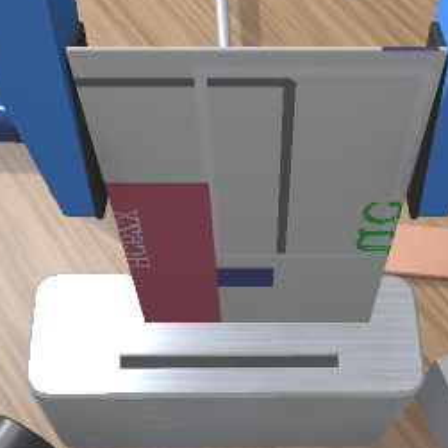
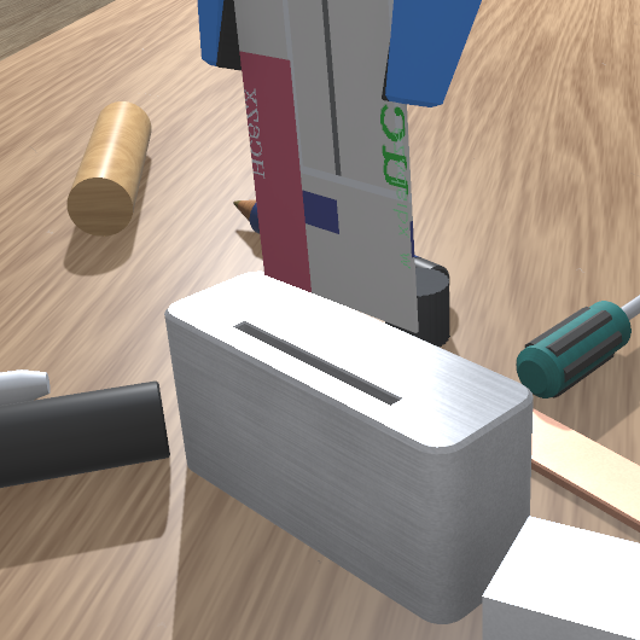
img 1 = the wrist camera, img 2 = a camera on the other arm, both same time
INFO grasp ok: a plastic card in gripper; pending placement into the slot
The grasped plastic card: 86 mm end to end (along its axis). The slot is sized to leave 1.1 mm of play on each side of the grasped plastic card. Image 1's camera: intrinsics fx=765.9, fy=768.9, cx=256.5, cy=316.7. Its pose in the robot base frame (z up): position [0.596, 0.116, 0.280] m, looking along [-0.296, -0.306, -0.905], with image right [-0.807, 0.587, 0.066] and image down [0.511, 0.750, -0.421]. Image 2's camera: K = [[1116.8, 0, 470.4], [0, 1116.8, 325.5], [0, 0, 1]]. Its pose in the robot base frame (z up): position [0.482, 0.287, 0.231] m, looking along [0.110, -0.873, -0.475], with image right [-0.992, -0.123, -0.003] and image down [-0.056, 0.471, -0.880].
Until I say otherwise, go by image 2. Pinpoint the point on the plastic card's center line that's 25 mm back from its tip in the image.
(328, 199)
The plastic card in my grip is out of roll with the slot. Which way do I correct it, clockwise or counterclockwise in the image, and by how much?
Counterclockwise, by 2°.
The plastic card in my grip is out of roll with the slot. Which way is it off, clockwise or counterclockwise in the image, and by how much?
Clockwise, by 2°.
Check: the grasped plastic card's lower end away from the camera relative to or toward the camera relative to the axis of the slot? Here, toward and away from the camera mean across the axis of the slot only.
toward
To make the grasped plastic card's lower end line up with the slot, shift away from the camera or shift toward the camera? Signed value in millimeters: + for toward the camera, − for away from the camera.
-1.8
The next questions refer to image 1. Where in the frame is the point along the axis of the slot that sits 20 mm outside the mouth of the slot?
(234, 329)
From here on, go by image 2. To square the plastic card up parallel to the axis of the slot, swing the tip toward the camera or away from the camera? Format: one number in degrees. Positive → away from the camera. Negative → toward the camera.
4
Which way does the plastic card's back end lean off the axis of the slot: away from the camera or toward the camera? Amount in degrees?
away, 4°
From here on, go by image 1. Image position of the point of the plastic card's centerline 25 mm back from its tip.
(257, 268)
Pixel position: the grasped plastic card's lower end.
(257, 321)
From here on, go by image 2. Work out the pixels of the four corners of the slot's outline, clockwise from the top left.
(234, 326), (244, 321), (400, 398), (390, 403)
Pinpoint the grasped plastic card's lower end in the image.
(336, 302)
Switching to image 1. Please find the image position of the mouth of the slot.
(231, 361)
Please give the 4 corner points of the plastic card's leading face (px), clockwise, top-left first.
(151, 319), (362, 319), (363, 322), (150, 322)
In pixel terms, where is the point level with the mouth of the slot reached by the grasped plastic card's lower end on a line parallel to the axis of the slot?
(252, 347)
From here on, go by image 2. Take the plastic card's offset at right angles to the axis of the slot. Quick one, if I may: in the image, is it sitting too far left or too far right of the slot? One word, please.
right
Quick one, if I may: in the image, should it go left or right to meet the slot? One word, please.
left
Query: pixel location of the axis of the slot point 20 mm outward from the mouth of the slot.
(306, 286)
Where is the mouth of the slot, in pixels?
(312, 360)
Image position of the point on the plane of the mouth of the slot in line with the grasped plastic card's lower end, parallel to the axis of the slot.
(340, 361)
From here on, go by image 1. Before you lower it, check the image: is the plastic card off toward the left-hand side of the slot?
No
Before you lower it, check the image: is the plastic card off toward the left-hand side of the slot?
No
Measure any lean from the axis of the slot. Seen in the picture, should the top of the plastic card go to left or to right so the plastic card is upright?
right
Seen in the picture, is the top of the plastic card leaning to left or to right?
left
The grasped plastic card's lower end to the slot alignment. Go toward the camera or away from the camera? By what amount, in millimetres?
toward, 4.7 mm
